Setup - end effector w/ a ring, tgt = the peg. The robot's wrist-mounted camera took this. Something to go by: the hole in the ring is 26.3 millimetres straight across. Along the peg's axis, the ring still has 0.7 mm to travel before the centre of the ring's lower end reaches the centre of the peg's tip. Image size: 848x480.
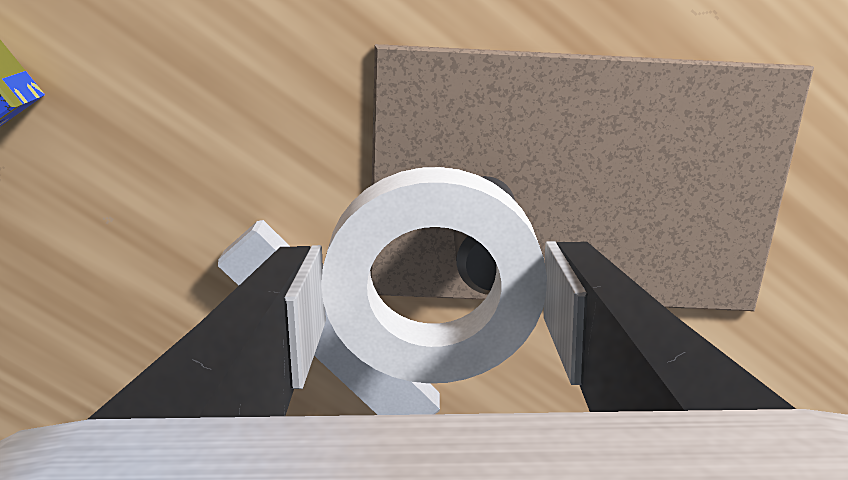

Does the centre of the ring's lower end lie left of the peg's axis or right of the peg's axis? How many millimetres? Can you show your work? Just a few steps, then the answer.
Leading end at [433, 268], peg at [495, 264]
Gap along the axis ≈ 0.7 mm
Pushed straight on, it lands at [433, 267]
Its miss has a component of 62.4 px left
Scale that way ≈ 4.81 px/mm
Offset = 62.4 / 4.81 = 13.0 mm
Answer: Left, 13.0 mm
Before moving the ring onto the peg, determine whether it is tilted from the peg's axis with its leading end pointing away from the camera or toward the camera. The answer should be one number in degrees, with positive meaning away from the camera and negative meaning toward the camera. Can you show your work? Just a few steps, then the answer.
Leading end at [433, 268]
10 mm back along its center line: [434, 290]
If it were straight, that would be at [433, 289]
The difference has a component of 1.1 px away from the camera
At about 4.62 px/mm, that's 1.1 / 4.62 = 0.2 mm
Its rear end leans asin(0.2 / 10) = 1° that way, so its leading end points toward the camera
Answer: -1
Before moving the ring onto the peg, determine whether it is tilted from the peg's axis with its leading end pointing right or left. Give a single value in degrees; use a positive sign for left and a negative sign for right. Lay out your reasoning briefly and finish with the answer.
Leading end at [433, 268]
10 mm back along its center line: [434, 290]
If it were straight, that would be at [433, 289]
The difference has a component of 0.2 px right
At about 5.12 px/mm, that's 0.2 / 5.12 = 0.0 mm
Its rear end leans asin(0.0 / 10) = 0° that way
Answer: 0
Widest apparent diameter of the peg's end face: 60 px
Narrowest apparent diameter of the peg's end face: 54 px
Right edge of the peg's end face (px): [525, 260]
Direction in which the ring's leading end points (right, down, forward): [-0.01, -0.40, 0.92]
